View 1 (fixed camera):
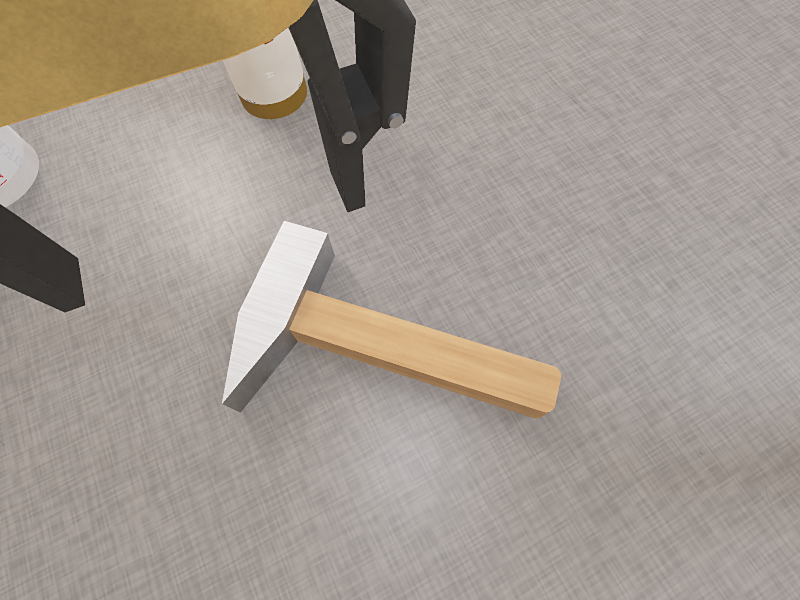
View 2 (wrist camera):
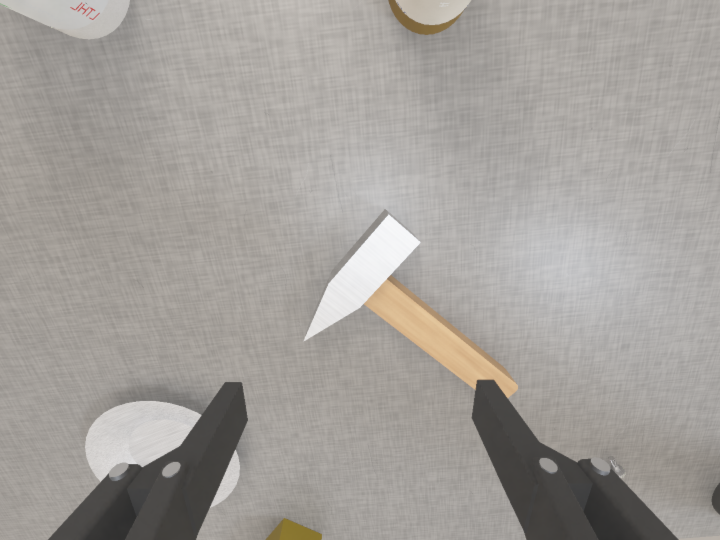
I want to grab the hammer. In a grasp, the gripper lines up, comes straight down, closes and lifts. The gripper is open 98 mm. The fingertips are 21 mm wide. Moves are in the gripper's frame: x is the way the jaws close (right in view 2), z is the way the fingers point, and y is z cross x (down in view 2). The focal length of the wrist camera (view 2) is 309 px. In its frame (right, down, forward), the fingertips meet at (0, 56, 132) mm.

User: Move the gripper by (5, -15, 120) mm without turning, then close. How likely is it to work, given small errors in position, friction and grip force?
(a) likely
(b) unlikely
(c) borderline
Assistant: c

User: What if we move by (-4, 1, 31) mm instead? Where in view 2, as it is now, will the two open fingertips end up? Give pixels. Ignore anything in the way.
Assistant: (257, 359) and (444, 357)

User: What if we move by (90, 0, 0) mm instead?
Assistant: (455, 399) and (683, 397)

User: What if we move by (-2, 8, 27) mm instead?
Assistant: (260, 377) and (449, 375)

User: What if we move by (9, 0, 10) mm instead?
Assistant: (271, 386) and (485, 384)

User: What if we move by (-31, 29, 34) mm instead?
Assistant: (217, 400) and (391, 398)

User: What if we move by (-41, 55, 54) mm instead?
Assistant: (220, 411) and (371, 409)

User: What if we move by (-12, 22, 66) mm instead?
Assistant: (266, 356) and (416, 354)
